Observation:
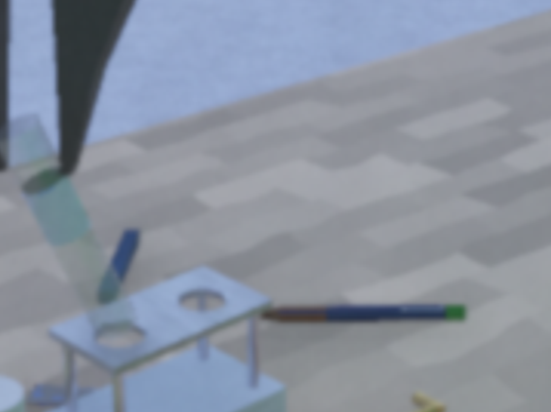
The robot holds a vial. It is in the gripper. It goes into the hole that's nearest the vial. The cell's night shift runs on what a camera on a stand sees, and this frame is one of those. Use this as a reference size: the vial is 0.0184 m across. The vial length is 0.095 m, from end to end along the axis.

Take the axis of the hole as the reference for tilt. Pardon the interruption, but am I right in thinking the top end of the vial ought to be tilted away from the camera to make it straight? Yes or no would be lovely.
Yes

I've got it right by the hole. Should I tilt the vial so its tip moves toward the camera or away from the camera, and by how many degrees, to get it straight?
Tip toward the camera, 4°

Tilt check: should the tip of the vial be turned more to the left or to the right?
left

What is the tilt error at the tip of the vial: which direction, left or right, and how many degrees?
Right, 21°

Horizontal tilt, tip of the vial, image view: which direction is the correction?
Left
